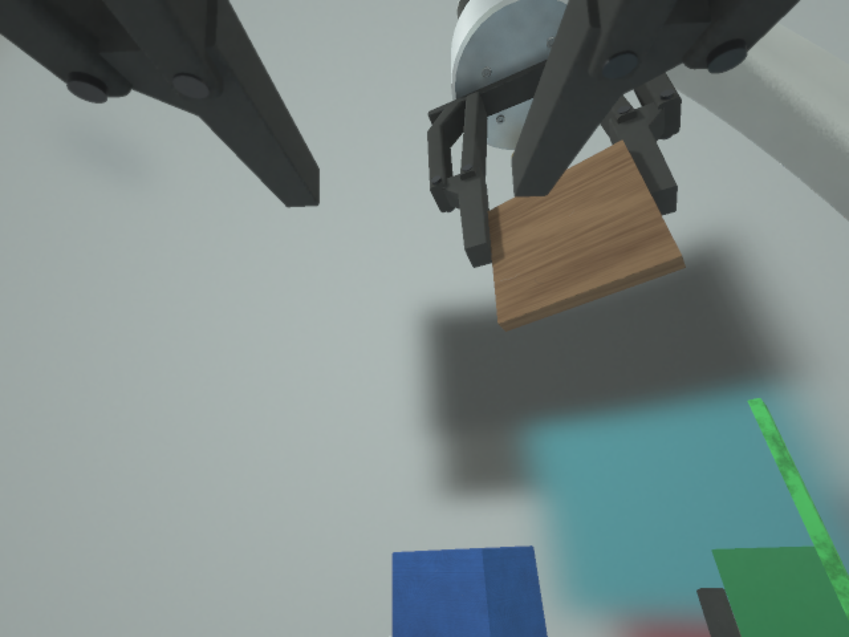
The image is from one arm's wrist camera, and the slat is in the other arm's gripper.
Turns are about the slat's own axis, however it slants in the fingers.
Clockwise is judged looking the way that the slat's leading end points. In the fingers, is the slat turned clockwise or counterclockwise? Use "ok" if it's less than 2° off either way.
clockwise

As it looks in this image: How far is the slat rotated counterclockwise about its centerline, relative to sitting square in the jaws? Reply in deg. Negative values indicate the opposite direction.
+12

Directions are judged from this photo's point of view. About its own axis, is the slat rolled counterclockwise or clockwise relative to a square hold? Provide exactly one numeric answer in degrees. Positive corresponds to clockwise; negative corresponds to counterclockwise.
-12

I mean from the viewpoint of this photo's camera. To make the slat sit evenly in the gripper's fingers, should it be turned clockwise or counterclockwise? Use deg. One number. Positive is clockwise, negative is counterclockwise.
+12
